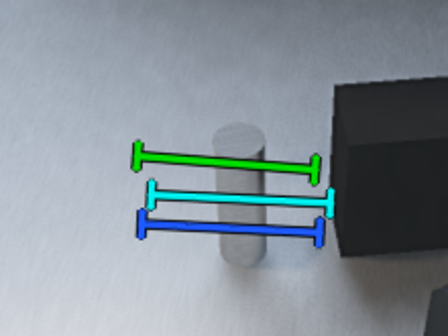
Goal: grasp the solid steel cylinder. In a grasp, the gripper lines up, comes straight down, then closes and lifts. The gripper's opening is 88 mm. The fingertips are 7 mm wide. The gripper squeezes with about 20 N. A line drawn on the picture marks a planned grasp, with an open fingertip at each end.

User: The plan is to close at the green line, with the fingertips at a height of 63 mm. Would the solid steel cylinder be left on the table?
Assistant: No
